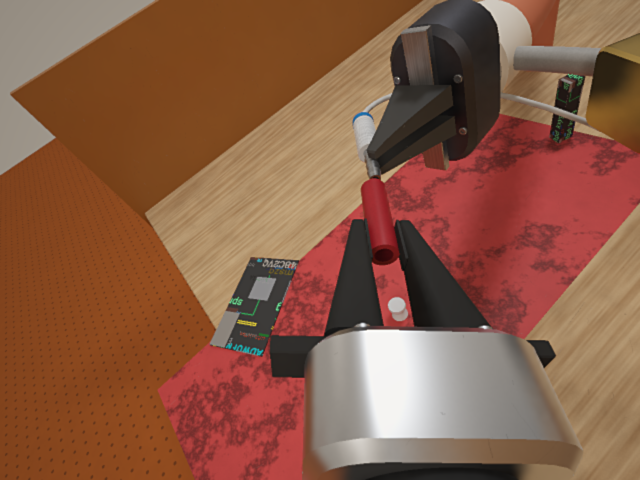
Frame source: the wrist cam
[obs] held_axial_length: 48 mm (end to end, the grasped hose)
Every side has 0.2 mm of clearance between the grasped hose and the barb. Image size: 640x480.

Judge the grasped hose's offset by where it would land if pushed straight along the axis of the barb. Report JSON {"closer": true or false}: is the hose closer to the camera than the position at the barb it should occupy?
{"closer": true}
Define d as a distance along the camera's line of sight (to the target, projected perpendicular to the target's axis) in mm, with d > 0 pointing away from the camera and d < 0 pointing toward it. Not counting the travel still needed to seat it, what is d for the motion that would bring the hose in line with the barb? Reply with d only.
1.6
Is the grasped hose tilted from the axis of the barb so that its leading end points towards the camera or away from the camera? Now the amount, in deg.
0 deg
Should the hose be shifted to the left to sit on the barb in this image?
No
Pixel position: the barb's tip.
(375, 179)
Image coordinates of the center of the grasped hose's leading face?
(372, 188)
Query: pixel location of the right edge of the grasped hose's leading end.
(385, 185)
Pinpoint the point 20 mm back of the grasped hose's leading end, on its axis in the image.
(376, 213)
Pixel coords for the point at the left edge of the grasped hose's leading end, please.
(360, 191)
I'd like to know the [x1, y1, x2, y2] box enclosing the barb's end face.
[369, 174, 380, 184]
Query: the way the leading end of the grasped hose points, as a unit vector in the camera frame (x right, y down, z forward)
[0.02, -0.69, 0.72]
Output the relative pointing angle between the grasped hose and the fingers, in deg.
1 deg
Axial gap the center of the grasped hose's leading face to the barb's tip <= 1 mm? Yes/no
No
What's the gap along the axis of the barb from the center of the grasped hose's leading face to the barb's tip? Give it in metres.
0.0100 m
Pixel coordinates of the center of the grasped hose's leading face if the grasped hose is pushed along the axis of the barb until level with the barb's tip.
(370, 177)
